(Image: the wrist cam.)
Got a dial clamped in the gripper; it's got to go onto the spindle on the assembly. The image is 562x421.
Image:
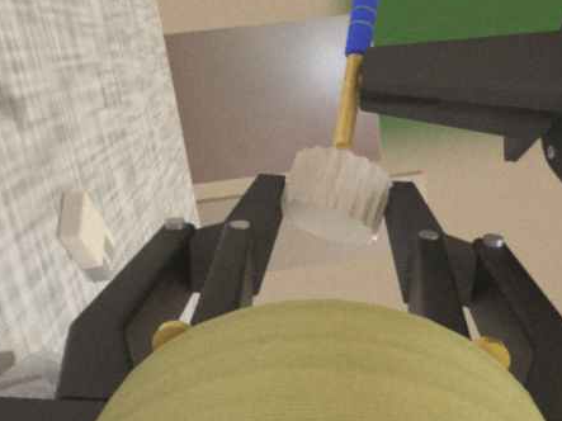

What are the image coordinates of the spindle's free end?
(342, 149)

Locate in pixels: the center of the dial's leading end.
(344, 172)

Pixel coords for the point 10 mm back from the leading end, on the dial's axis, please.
(334, 199)

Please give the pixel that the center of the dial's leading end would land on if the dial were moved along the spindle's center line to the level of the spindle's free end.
(347, 149)

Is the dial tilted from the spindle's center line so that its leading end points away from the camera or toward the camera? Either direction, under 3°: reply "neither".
away

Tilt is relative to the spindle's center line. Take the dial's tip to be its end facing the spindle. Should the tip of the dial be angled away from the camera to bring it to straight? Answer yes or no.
no

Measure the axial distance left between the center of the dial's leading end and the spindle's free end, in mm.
8

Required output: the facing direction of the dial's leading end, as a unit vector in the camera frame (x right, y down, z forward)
[0.30, -0.90, 0.31]

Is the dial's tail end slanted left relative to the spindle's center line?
yes

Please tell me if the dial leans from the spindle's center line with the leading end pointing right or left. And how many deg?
9° right
